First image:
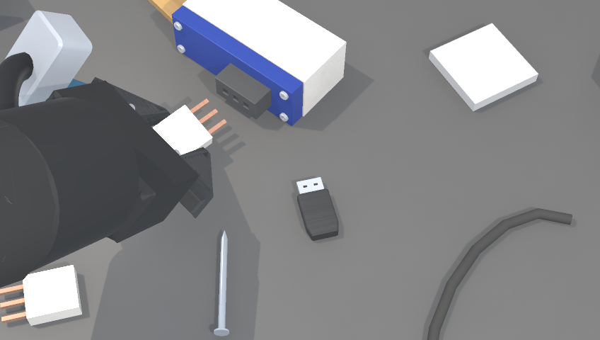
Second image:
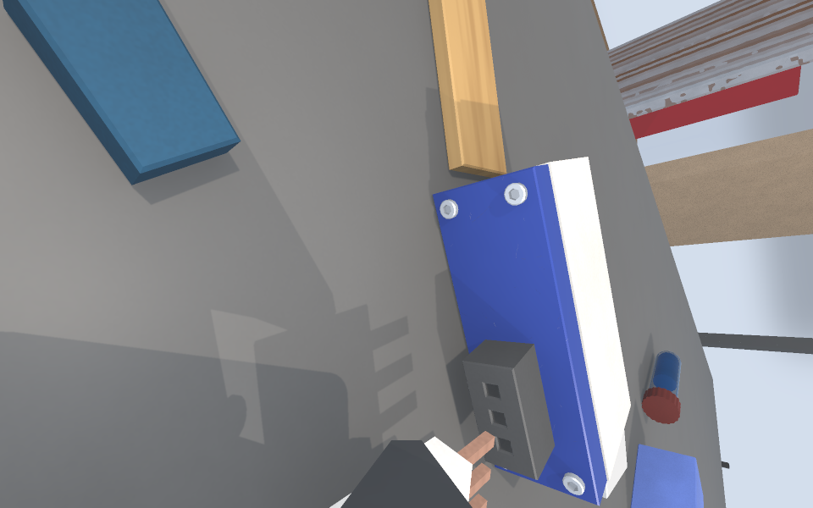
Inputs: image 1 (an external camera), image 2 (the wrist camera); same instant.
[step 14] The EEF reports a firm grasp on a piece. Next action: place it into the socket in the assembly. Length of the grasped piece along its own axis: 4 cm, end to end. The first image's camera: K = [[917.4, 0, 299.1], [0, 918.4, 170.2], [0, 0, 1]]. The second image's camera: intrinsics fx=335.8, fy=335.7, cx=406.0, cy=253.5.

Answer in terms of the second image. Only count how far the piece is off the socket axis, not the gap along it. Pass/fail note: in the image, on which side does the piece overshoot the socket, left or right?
Right
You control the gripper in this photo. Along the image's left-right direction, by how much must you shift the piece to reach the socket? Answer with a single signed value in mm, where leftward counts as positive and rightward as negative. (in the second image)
+4.3 mm
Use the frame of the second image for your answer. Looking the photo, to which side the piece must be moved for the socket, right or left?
Left
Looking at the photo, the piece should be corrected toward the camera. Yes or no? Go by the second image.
No
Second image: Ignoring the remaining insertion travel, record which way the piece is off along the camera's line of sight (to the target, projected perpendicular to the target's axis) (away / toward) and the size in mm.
Toward, 2.8 mm
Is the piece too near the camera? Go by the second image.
Yes
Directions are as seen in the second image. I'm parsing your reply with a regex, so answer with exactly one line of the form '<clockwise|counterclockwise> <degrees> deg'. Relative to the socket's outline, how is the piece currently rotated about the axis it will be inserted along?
clockwise 15 deg
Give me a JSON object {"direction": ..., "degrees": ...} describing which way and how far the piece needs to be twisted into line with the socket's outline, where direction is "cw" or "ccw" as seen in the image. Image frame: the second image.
{"direction": "ccw", "degrees": 15}
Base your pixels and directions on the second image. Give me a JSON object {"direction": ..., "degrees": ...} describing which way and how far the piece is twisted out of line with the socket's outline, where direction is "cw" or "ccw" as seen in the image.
{"direction": "cw", "degrees": 15}
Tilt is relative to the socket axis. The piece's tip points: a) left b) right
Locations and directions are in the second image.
b
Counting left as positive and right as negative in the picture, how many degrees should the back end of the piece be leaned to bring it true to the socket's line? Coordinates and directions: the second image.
-9°
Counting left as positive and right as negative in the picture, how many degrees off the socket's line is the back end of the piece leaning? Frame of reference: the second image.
9°
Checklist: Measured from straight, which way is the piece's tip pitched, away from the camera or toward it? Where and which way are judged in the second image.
The tip is pitched 6° away from the camera.
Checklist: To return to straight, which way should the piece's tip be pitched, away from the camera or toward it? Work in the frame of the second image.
The tip should be pitched 6° toward the camera.
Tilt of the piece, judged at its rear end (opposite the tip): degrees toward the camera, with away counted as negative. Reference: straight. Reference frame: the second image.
6°
